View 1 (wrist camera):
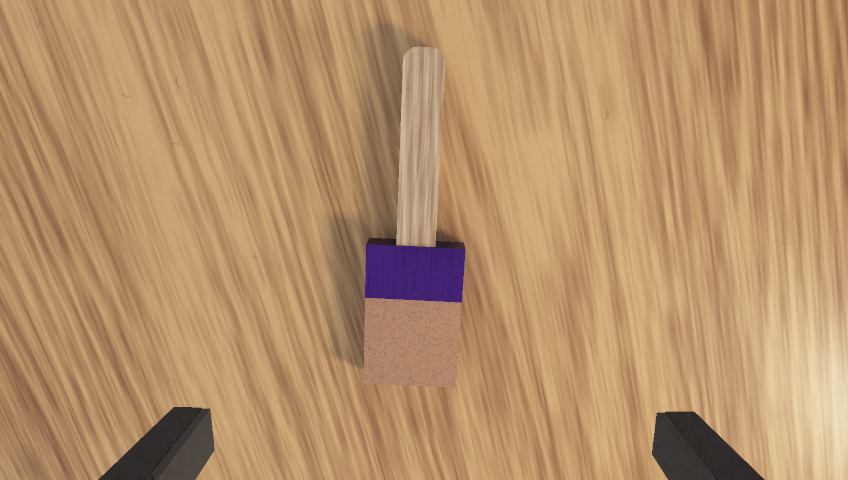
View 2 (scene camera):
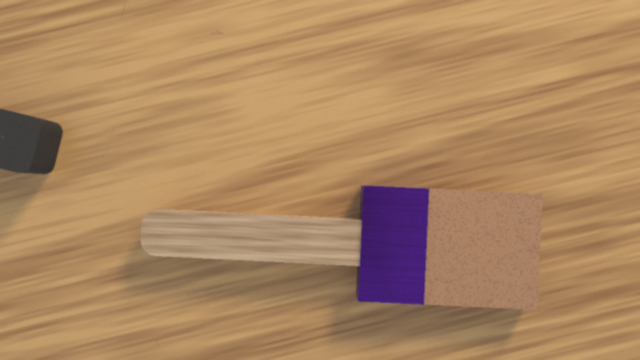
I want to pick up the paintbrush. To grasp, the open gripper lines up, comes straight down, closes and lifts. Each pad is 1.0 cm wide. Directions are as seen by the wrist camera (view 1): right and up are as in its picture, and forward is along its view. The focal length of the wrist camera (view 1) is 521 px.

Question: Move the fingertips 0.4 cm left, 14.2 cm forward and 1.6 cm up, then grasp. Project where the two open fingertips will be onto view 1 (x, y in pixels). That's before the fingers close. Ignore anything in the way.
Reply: (326, 286) and (513, 287)

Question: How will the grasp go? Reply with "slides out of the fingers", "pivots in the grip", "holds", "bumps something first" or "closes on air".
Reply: holds

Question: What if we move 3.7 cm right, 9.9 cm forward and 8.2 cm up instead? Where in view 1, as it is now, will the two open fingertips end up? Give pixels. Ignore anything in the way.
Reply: (407, 129) and (635, 129)

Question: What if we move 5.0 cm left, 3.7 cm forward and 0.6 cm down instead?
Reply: (84, 400) and (408, 403)

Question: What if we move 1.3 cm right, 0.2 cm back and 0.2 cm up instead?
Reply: (276, 420) and (724, 424)
